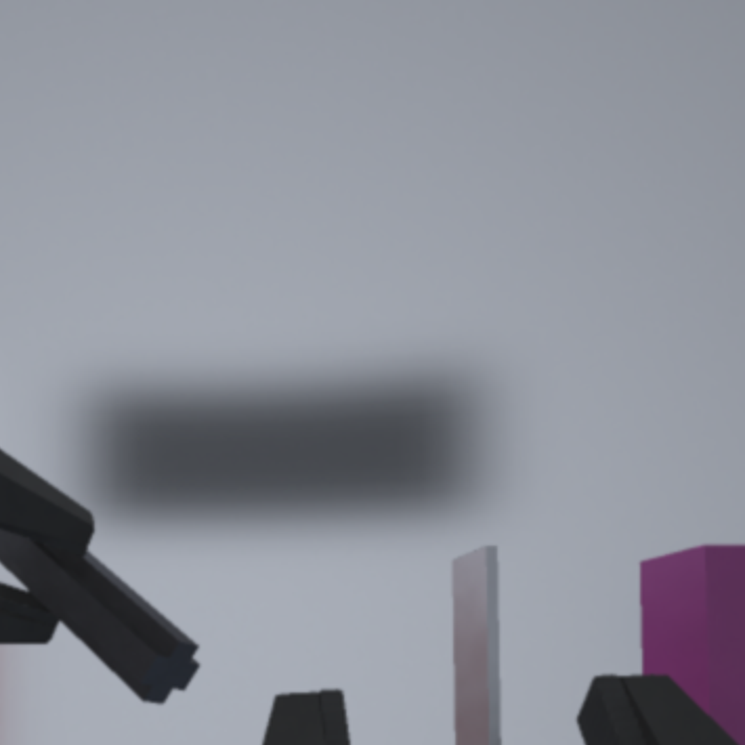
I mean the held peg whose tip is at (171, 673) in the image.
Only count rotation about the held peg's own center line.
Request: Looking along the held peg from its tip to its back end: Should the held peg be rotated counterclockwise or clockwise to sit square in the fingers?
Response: Counterclockwise
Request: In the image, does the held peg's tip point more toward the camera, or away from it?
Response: Toward
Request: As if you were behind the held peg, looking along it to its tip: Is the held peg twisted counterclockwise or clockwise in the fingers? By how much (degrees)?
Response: Counterclockwise, 11°
